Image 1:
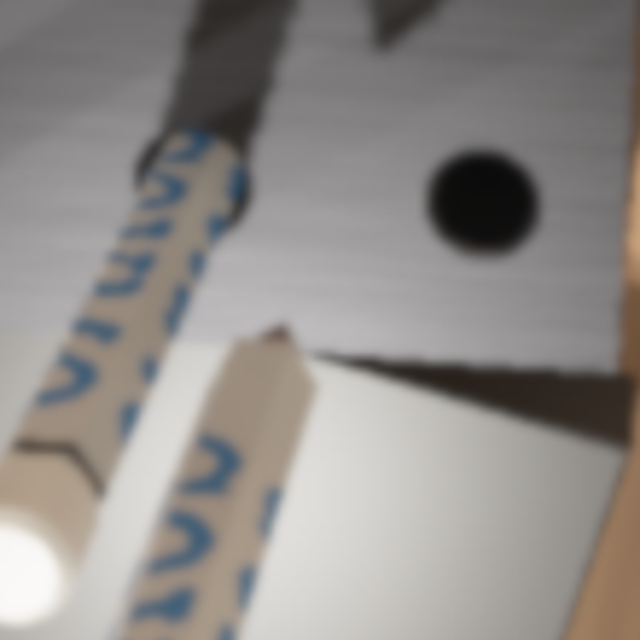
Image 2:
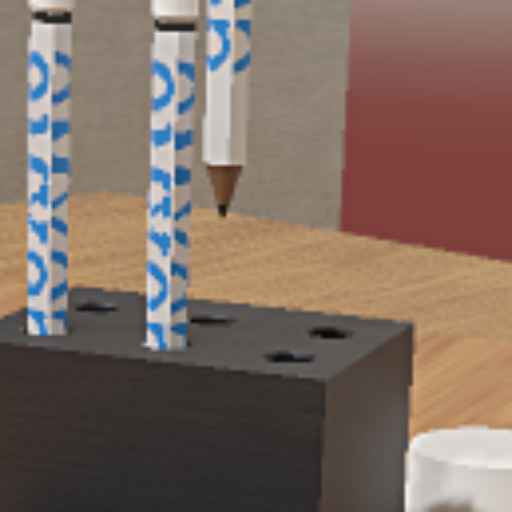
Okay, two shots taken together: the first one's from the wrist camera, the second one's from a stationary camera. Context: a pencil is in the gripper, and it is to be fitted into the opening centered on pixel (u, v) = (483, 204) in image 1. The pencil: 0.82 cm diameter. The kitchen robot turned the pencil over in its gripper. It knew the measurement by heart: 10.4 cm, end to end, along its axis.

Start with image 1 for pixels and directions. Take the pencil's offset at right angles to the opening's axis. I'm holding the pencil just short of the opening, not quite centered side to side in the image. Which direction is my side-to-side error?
Leftward.

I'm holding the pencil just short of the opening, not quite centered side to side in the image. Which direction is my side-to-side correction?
Rightward.

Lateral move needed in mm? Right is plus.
12.8 mm

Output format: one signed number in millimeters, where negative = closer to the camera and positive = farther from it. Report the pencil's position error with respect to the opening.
5.0

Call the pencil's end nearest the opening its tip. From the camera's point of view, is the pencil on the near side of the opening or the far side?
The far side.
